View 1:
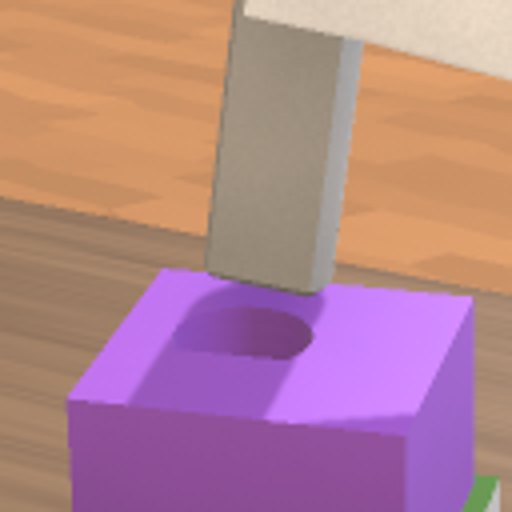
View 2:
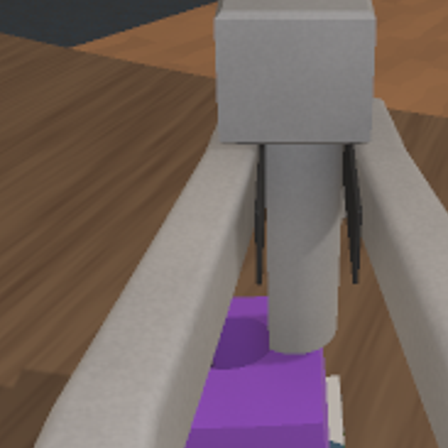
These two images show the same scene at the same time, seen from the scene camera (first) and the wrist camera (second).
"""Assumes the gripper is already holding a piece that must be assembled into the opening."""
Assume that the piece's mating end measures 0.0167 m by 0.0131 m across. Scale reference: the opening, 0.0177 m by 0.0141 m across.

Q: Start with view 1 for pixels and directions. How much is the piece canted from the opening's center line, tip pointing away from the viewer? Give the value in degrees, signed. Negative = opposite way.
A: -3
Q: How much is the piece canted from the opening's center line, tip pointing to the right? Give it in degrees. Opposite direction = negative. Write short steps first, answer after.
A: Tip at (266,277)
30 mm back along its center line: (294,54)
If it were straight, that would be at (260,57)
The difference has a component of 34.1 px to the right
At about 8.06 px/mm, that's 34.1 / 8.06 = 4.2 mm
Its rear end leans asin(4.2 / 30) = 8° that way, so its tip points to the left
Final answer: -8
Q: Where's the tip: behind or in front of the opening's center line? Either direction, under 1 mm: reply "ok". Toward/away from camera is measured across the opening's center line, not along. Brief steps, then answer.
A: View 1: tip at (266,277), opening at (242,336)
View 2: tip at (294,328), opening at (229,342)
Let g be the gap along the axis, d the offset away from view 1's camera, and s the offset to the right in view 1
s ≈ 3.3 mm
In view 1 it looks 7.5 mm out along the axis: 0.9 g + 0.43 d = 7.5
In view 2 it looks 12.9 mm across the axis (right is positive): 0.99 d + 0.12 s = 12.9
Solving: g = 2.3 mm, d = 12.6 mm
Final answer: Behind
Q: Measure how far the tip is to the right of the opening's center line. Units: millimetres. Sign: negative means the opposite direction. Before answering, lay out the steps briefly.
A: Tip at (266,277), opening at (242,336)
Gap along the axis ≈ 2.3 mm
Pushed straight in, it lands at (267,293)
Its miss has a component of 26.2 px to the right
Scale that way ≈ 7.91 px/mm
Offset = 26.2 / 7.91 = 3.3 mm
Final answer: 3.3
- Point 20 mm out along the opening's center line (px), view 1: (237,188)
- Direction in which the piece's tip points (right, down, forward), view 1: [-0.09, 0.93, 0.35]
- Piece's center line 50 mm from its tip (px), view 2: (294,112)
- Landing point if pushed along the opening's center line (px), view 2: (295,337)
